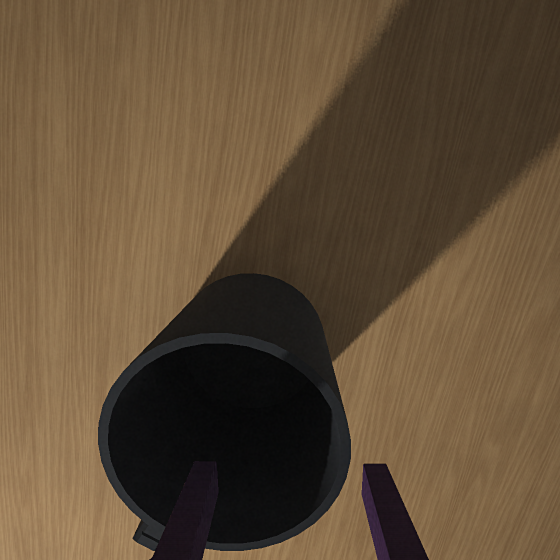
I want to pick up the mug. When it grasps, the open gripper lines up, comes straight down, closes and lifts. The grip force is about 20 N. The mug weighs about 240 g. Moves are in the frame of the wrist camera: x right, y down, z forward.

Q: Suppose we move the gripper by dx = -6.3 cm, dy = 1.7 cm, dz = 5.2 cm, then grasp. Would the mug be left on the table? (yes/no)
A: yes

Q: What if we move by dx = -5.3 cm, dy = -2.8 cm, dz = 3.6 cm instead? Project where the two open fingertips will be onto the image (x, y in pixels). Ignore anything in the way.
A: [116, 372] and [227, 373]

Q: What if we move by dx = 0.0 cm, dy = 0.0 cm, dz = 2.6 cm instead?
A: [228, 442] and [347, 443]

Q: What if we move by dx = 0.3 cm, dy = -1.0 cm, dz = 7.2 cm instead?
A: [246, 386] and [336, 386]

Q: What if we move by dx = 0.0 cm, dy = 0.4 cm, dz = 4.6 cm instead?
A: [235, 431] and [339, 432]

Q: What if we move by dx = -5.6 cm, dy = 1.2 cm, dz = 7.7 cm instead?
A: [145, 420] and [232, 421]

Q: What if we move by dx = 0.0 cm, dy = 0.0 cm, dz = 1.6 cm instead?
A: [225, 453] and [352, 455]

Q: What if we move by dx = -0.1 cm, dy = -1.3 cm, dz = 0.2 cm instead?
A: [216, 439] and [359, 440]
